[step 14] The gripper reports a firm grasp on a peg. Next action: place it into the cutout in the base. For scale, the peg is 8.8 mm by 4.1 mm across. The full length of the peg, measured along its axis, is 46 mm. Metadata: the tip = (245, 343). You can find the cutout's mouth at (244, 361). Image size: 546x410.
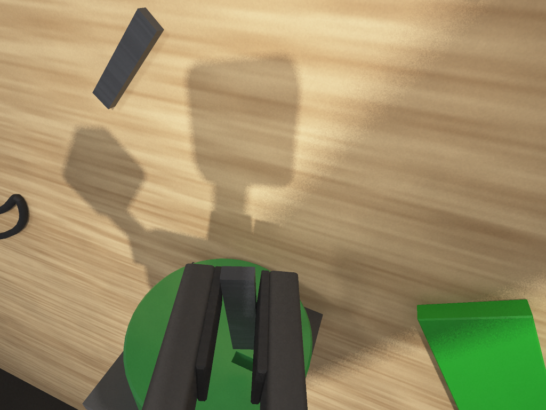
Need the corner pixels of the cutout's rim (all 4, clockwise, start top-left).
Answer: (236, 351), (257, 360), (252, 371), (231, 361)
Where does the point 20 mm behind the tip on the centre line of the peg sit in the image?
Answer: (242, 318)
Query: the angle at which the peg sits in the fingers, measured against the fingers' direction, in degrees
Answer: 83.1
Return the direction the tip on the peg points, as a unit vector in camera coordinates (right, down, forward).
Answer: [-0.02, 0.71, 0.70]
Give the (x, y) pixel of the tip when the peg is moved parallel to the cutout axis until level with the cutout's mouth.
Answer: (242, 361)
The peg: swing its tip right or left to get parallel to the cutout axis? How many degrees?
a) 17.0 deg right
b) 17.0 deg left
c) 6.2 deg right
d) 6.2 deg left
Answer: d
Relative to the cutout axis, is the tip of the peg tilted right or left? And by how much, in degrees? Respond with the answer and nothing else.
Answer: 6.2 deg right
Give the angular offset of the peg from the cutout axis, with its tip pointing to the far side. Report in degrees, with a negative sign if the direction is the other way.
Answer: 5.9
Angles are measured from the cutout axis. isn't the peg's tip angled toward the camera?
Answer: no
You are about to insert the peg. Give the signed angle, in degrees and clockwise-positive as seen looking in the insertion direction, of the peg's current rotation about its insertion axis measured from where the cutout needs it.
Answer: -19.8°
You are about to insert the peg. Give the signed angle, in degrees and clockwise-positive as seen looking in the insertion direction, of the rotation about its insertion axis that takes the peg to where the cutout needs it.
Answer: +19.8°
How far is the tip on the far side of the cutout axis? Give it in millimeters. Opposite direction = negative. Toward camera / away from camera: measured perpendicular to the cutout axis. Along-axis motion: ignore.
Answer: 0
